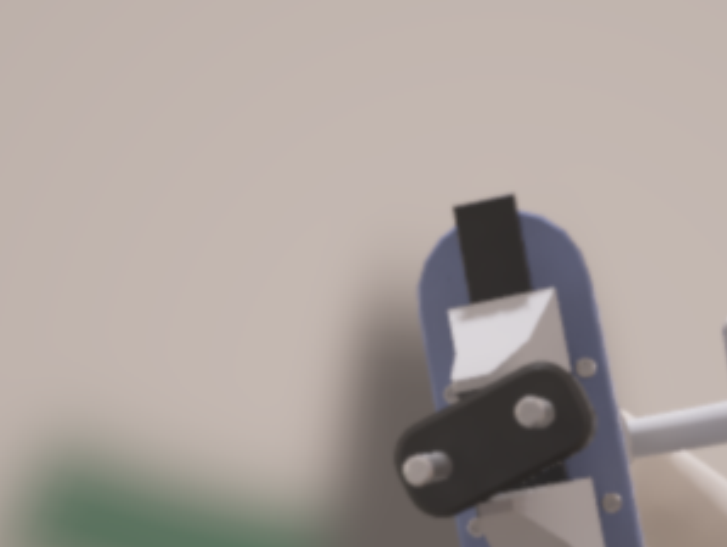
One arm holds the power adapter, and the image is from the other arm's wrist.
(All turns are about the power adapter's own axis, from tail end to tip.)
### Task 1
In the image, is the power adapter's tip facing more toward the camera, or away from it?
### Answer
Toward
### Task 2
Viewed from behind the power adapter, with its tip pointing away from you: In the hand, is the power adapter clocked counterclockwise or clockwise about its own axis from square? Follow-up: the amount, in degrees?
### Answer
Clockwise, 17°
